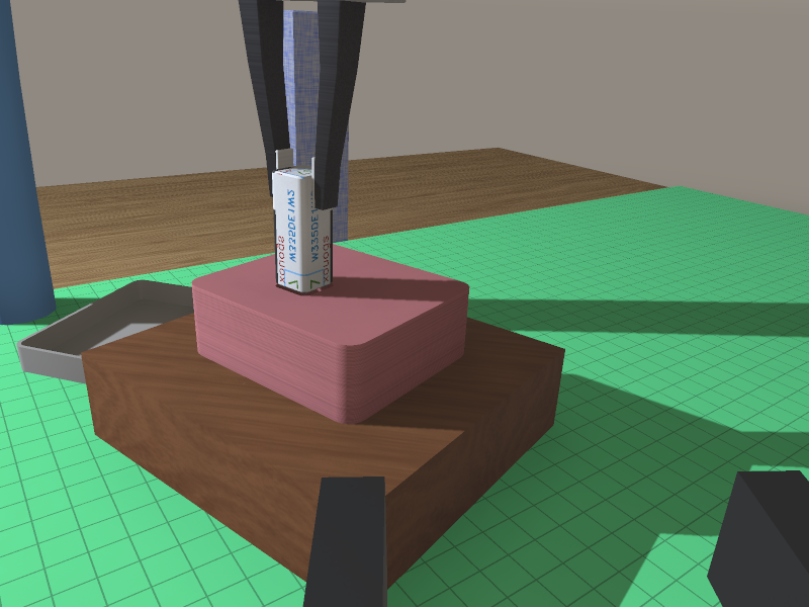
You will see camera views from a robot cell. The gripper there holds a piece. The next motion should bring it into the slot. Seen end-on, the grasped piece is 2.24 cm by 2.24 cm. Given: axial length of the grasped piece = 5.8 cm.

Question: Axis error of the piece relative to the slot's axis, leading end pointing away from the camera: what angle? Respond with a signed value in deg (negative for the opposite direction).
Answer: 0
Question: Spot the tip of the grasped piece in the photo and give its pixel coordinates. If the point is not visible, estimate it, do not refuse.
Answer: (304, 283)
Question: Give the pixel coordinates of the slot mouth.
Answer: (304, 285)
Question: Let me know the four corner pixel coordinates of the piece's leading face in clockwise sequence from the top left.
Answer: (275, 283), (304, 273), (333, 282), (304, 293)
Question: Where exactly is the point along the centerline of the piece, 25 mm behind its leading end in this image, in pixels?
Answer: (303, 236)
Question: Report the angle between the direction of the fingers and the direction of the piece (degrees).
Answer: 0
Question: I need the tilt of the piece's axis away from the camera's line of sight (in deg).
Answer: 69
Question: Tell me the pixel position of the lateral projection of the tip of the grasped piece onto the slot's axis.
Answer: (304, 283)
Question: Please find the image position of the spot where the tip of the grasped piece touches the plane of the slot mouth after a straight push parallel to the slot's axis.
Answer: (304, 285)
